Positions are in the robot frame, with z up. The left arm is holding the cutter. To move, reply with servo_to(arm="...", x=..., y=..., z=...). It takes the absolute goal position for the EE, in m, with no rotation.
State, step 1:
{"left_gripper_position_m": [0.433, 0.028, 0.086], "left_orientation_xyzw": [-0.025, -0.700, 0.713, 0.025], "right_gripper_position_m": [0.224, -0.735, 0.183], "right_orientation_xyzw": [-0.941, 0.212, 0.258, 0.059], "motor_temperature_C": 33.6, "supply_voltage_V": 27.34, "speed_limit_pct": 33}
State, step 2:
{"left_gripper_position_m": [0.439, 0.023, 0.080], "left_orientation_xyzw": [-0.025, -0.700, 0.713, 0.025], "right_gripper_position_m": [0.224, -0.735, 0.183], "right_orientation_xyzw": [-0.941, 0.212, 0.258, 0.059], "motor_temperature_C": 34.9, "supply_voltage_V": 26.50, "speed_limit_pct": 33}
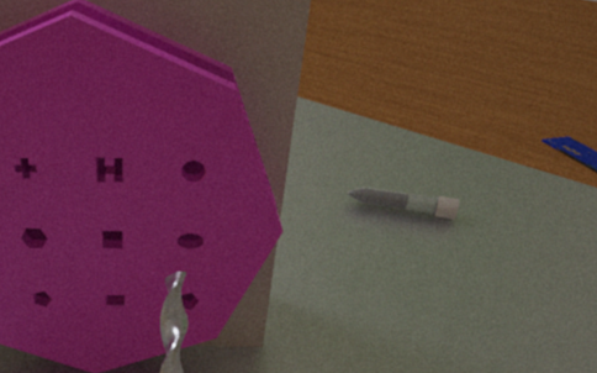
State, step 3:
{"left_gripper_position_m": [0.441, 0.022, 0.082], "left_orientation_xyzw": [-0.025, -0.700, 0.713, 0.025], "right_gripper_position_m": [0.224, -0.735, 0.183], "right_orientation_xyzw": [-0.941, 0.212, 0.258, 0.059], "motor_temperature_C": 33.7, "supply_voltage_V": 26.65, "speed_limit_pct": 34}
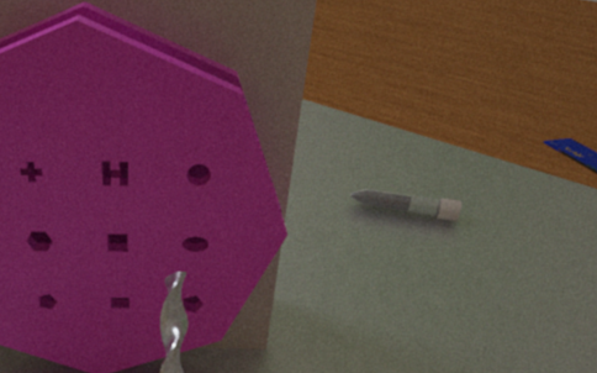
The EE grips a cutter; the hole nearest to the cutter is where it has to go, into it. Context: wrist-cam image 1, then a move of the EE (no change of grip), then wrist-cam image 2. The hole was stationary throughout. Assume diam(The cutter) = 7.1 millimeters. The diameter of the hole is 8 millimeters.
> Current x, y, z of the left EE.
[0.441, 0.022, 0.082]
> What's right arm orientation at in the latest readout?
[-0.941, 0.212, 0.258, 0.059]
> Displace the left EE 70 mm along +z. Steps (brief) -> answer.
Now at [0.441, 0.022, 0.082]
Move by [0.000, 0.000, 0.070]
x: 0.441 + 0.000 = 0.441
y: 0.022 + 0.000 = 0.022
z: 0.082 + 0.070 = 0.152
=> servo_to(arm="left", x=0.441, y=0.022, z=0.152)
